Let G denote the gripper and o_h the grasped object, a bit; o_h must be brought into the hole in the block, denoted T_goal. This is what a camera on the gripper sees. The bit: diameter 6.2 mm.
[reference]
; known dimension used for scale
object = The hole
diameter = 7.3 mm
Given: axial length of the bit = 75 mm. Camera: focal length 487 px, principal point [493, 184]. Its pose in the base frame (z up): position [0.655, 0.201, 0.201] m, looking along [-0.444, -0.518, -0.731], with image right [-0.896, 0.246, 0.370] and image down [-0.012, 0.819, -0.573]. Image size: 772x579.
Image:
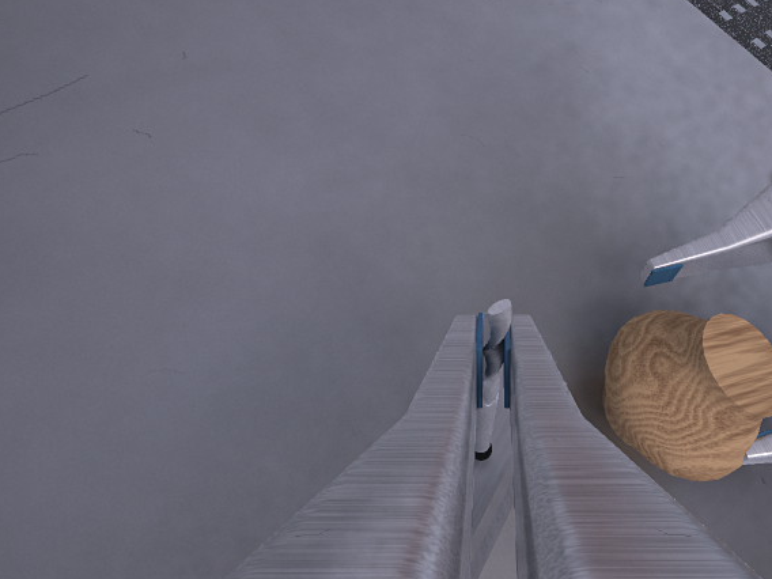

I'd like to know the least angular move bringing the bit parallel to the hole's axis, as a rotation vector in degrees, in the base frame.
[3, 3, 0]
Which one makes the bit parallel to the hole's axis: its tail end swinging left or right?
left
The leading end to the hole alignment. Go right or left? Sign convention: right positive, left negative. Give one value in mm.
0.3
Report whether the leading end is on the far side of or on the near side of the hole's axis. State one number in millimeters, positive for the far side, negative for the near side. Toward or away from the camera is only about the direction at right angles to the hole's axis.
-0.3
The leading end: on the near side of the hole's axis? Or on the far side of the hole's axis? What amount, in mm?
near side, 0.3 mm
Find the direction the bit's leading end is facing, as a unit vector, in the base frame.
[-0.23, 0.26, -0.94]
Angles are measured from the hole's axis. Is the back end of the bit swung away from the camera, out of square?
No
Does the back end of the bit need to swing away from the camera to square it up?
Yes
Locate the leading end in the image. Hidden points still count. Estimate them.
[480, 443]
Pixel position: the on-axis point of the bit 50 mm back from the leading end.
[491, 364]
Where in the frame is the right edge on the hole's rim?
[492, 448]
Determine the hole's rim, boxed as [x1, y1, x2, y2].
[470, 437, 492, 460]
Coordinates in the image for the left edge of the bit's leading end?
[472, 443]
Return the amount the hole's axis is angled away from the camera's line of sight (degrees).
22°
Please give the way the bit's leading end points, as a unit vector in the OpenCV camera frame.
[-0.07, 0.75, 0.65]
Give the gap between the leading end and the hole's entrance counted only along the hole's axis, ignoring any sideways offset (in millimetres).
4.9 mm
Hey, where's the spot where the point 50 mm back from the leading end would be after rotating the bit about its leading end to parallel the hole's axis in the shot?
[480, 358]
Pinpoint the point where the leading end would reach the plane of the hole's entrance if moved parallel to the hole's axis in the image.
[480, 449]
